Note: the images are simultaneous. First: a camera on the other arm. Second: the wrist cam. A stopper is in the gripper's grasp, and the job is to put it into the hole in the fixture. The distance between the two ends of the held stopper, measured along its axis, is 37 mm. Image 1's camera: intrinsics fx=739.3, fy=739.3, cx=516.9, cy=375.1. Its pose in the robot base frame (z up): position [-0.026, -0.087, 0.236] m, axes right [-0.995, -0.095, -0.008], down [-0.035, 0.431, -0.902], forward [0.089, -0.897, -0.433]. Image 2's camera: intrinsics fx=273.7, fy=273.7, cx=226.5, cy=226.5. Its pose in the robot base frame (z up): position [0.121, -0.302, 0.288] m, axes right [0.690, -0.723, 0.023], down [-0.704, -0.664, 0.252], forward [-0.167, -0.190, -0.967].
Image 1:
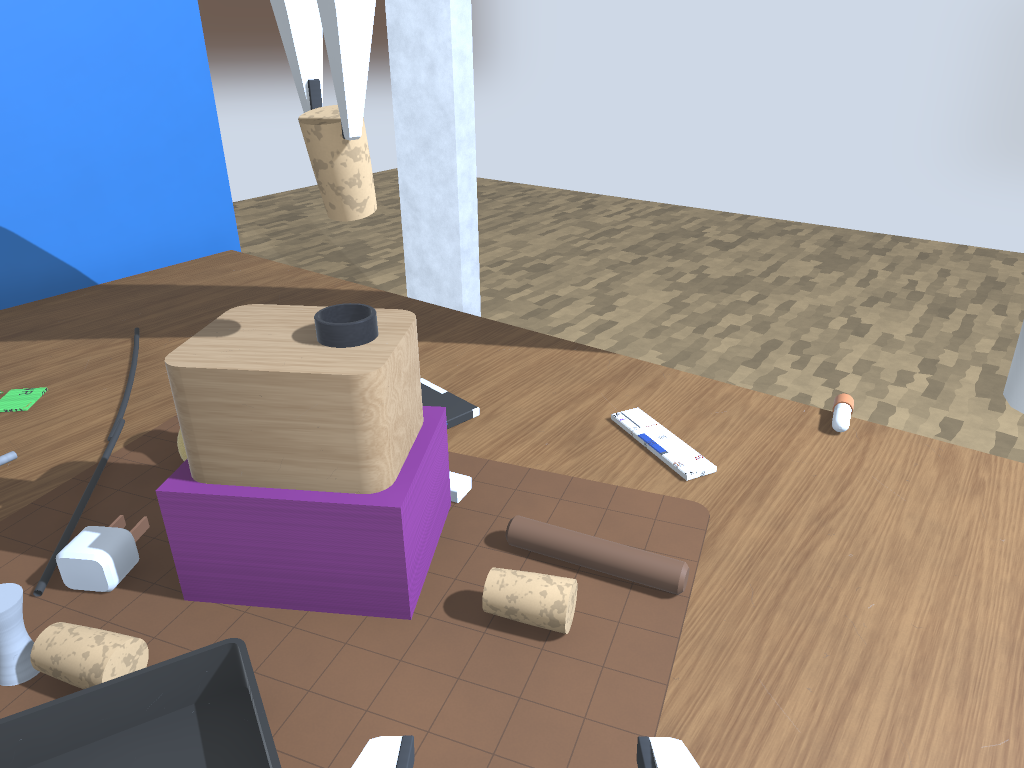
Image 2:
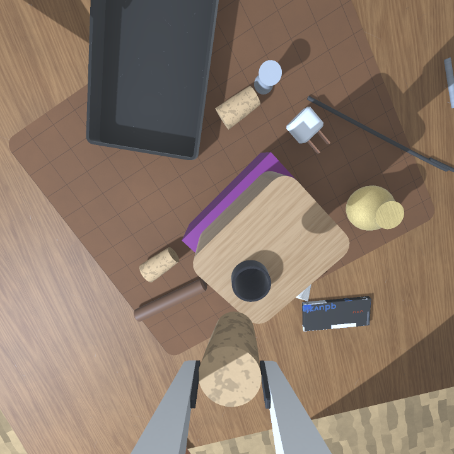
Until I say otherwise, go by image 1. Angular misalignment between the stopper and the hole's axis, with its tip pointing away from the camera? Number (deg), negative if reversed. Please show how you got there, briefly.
If it were straight, the stopper would be seen about 77° from end-on
It's seen about 68° from end-on
Its rear end leans 77 - 68 = 9° nearer to the camera, so its tip points further from the camera
So: 9

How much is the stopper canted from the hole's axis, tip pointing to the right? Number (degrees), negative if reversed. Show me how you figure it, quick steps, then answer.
Tip at x=352, y=210
30 mm back along its center line: x=334, y=133
If it were straight, that would be at x=343, y=129
The difference has a component of 9.8 px to the left
At about 2.8 px/mm, that's 9.8 / 2.8 = 3.5 mm
Its rear end leans asin(3.5 / 30) = 7° that way, so its tip points to the right
So: 7

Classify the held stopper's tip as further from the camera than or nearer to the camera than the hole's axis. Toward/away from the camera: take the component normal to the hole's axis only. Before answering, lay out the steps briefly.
Image 1: tip at x=352, y=210, hole at x=345, y=313
Image 2: tip at x=234, y=330, hole at x=251, y=284
Let g be the gap along the axis, d the offset away from image 1's camera, and s the offset to the right in image 1
s ≈ 7.2 mm
In image 1 it looks 39.1 mm out along the axis: 0.94 g + 0.34 d = 39.1
In image 2 it looks -13.4 mm across the axis (right is positive): 0.78 d - 0.62 s = -13.4
Solving: g = 45.7 mm, d = -11.5 mm
So: nearer

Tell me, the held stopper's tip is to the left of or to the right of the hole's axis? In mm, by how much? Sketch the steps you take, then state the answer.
Tip at x=352, y=210, hole at x=345, y=313
Gap along the axis ≈ 45.8 mm
Pushed straight in, it lands at x=363, y=321
Its miss has a component of 17.7 px to the right
Scale that way ≈ 2.44 px/mm
Offset = 17.7 / 2.44 = 7.3 mm
So: right, 7.3 mm

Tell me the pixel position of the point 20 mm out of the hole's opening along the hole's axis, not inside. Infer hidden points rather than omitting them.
x=340, y=268

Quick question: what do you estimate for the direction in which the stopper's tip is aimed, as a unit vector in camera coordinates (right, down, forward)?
[0.08, 0.80, 0.59]

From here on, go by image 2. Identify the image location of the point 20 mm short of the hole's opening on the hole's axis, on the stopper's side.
x=255, y=300

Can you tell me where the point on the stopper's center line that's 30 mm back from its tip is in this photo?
x=230, y=365

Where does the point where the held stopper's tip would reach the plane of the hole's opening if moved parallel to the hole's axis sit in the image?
x=231, y=287

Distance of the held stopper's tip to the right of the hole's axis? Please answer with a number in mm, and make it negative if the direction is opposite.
-13.5

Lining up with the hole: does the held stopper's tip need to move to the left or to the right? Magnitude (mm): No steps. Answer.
right, 13.5 mm

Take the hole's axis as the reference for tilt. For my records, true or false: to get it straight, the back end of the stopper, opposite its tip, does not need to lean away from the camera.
False

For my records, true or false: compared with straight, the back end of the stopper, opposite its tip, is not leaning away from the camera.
True
